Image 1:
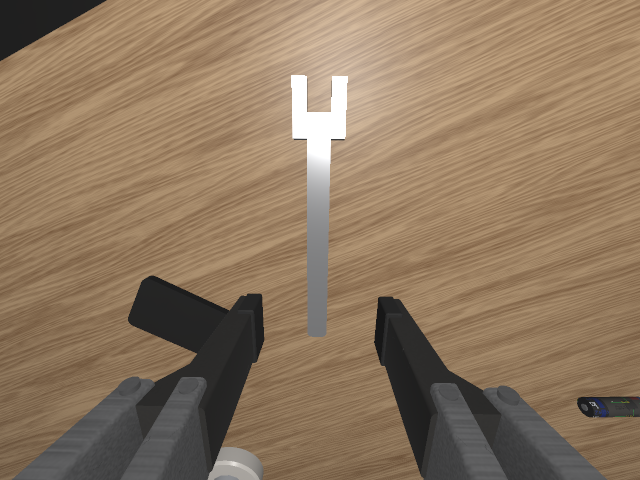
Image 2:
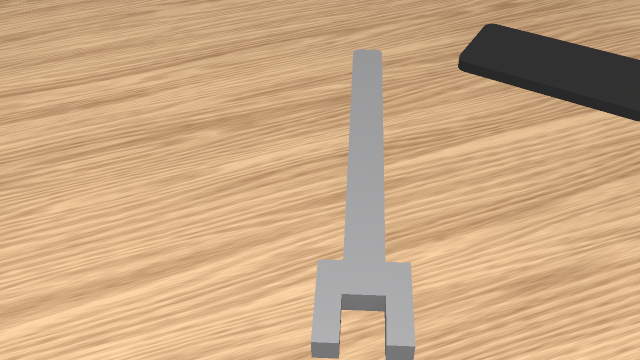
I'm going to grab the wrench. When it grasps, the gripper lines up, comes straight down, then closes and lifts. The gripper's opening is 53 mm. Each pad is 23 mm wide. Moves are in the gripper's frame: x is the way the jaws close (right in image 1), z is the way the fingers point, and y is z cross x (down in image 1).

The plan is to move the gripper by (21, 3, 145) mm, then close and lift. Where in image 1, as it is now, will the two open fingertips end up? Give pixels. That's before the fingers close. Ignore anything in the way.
(316, 240) and (367, 241)

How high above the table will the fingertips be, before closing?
6 mm

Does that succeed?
No

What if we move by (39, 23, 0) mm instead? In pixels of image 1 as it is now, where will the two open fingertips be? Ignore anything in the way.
(344, 360) and (451, 363)

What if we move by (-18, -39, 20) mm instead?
(233, 226) and (337, 229)
